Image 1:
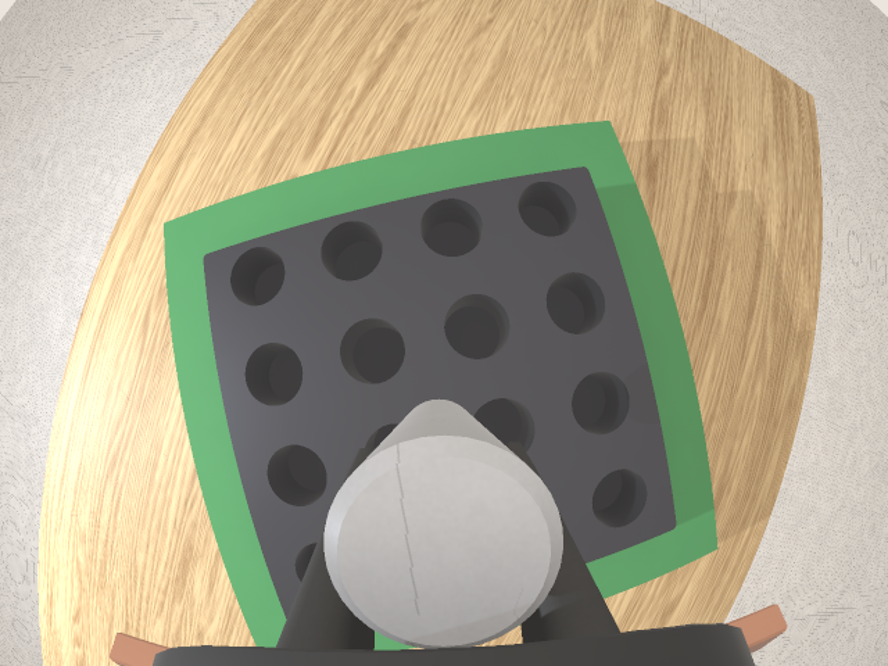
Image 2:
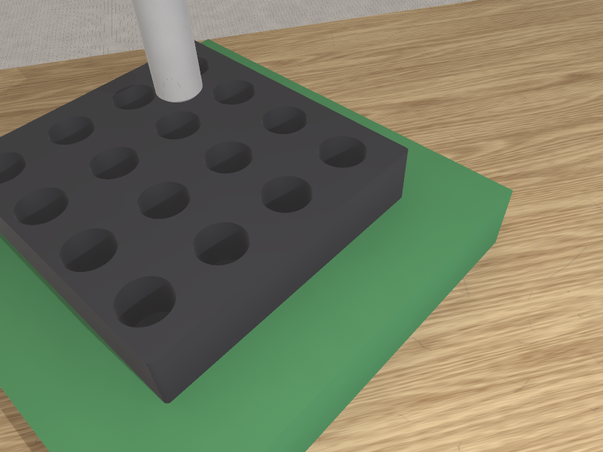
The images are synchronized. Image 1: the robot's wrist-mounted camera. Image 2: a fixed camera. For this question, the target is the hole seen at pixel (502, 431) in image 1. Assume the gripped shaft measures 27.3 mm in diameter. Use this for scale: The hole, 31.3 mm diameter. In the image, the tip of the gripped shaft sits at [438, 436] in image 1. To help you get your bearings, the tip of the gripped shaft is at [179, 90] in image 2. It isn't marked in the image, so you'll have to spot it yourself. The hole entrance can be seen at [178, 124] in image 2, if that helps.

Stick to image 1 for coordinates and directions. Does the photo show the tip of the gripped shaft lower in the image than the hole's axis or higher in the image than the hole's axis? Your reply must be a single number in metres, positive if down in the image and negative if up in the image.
-0.003
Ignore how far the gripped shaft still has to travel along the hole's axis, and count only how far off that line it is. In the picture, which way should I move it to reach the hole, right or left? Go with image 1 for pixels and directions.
right
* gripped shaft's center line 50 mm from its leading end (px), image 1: [439, 460]
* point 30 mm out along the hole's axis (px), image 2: [168, 86]
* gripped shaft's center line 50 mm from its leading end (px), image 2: [161, 8]
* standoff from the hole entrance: 0.045 m
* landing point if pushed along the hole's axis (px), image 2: [193, 150]
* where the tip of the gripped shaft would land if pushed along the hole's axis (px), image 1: [438, 424]
